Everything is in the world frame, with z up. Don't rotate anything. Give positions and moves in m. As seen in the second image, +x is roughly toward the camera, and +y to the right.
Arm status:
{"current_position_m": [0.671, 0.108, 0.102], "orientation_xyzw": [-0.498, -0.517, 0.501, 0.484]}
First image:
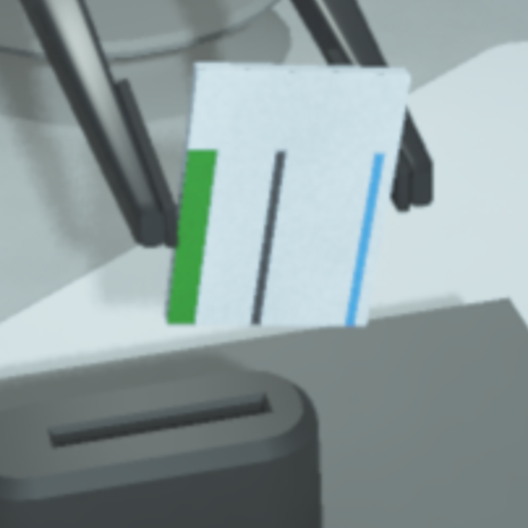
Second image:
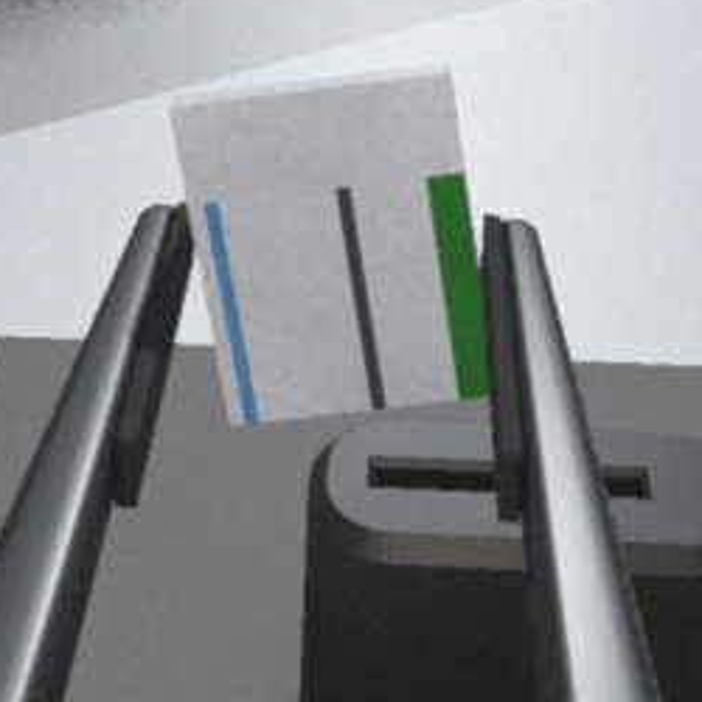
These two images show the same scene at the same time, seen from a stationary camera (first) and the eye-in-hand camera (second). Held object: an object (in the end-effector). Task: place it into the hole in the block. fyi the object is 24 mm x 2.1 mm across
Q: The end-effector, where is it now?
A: [0.671, 0.108, 0.102]

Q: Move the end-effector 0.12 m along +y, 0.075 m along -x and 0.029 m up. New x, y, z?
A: [0.596, 0.228, 0.131]

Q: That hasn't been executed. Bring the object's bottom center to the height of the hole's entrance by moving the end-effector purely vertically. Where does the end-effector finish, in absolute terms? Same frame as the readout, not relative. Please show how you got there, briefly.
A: Now at [0.671, 0.108, 0.102]
Move by [0.000, 0.000, -0.009]
x: 0.671 + 0.000 = 0.671
y: 0.108 + 0.000 = 0.108
z: 0.102 - 0.009 = 0.093
Answer: [0.671, 0.108, 0.093]

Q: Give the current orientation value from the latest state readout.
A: [-0.498, -0.517, 0.501, 0.484]
